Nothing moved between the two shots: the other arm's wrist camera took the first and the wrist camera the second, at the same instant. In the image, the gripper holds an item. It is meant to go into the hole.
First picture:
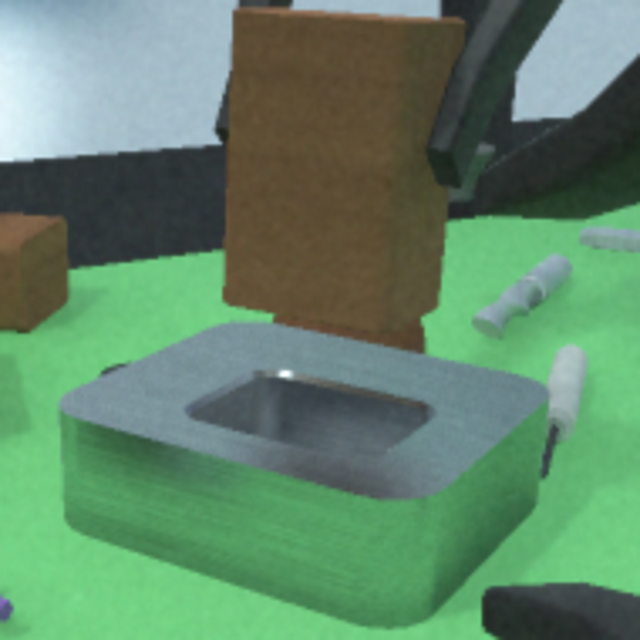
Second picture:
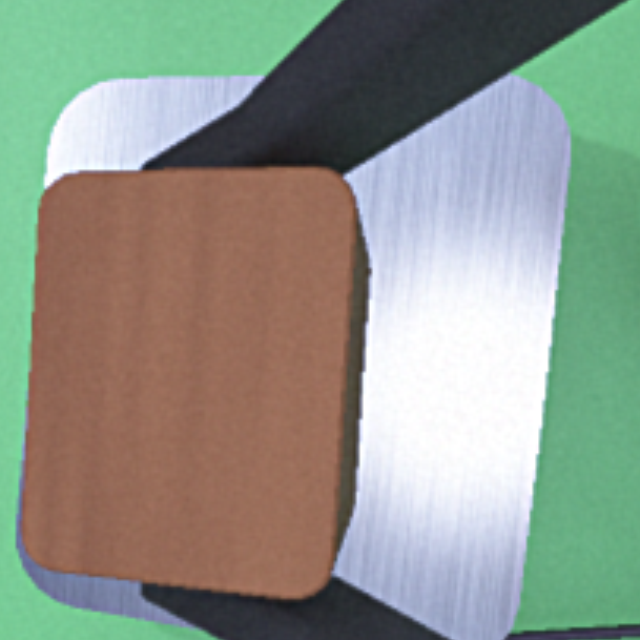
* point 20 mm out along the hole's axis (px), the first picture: (314, 321)
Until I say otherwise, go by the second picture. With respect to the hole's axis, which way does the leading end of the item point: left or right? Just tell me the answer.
left
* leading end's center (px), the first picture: (331, 305)
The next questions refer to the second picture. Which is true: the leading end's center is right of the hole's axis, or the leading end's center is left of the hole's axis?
right
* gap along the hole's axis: 21 mm
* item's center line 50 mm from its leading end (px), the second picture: (195, 379)
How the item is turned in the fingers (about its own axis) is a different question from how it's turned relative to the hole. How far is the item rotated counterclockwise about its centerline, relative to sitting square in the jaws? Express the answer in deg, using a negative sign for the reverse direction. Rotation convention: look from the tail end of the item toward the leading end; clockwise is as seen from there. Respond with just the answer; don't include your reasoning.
-4
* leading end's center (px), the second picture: (251, 381)
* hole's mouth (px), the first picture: (311, 410)
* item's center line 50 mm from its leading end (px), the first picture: (347, 63)
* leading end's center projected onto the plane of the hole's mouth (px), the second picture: (274, 382)
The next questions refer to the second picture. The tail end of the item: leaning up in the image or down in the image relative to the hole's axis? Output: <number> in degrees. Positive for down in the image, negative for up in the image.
0
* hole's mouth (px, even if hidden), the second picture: (212, 385)
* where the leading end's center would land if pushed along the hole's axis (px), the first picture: (327, 395)
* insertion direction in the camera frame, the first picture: [-0.02, 0.92, 0.39]
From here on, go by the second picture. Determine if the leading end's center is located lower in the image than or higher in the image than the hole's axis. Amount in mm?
0 mm
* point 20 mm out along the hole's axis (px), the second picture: (185, 385)
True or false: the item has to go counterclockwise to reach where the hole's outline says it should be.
False.
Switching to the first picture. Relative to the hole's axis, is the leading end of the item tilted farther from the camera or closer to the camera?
closer
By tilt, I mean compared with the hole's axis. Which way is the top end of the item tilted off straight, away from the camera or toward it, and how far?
Away from the camera, 3 degrees
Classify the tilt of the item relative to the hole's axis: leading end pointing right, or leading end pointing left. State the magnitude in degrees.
left, 1°
